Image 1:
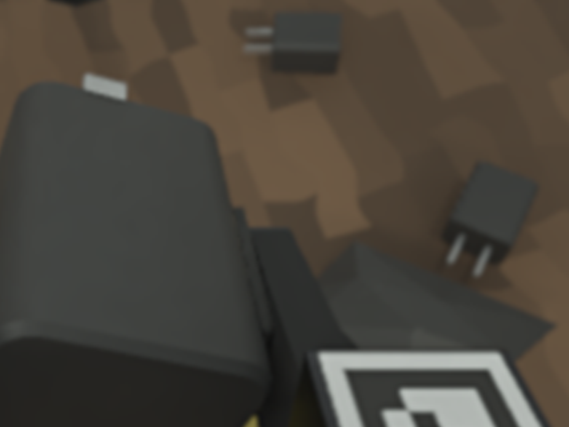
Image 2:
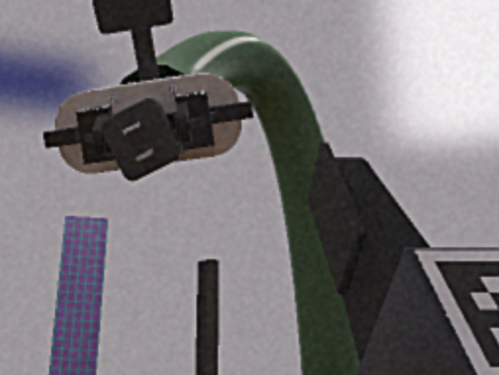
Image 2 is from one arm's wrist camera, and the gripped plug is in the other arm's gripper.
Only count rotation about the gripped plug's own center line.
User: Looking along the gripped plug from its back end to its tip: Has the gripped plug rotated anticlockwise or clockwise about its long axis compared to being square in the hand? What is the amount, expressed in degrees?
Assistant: Clockwise, 18 deg

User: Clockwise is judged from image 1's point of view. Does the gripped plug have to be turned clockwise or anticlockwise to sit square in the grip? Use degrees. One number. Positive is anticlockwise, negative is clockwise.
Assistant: +18

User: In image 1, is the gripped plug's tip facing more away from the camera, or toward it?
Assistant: Away

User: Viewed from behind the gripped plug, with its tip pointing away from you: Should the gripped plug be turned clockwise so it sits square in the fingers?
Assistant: No

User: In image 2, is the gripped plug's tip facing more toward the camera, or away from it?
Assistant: Toward
